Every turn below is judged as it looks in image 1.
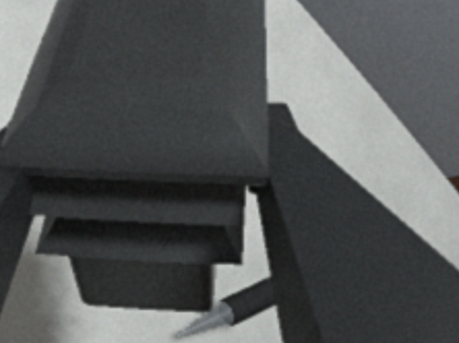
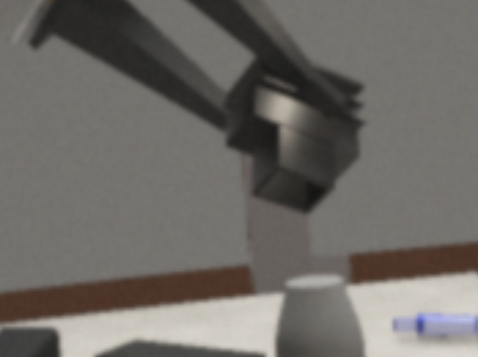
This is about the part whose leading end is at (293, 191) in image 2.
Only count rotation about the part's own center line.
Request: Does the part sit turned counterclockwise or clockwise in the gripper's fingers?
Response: clockwise
